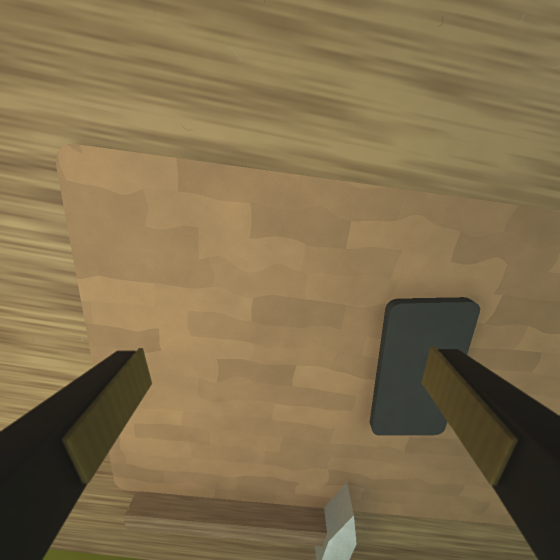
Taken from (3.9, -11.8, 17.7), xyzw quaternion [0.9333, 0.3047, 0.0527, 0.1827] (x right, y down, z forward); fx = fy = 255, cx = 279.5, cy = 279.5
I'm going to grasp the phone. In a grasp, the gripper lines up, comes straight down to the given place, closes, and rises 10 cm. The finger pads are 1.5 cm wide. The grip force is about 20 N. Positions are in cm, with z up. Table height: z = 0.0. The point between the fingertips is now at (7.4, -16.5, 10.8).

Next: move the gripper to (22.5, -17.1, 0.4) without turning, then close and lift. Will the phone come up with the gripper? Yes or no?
Yes

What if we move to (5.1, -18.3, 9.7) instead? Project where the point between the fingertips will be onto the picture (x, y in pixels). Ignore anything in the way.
(207, 348)

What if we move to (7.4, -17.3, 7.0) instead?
(275, 322)
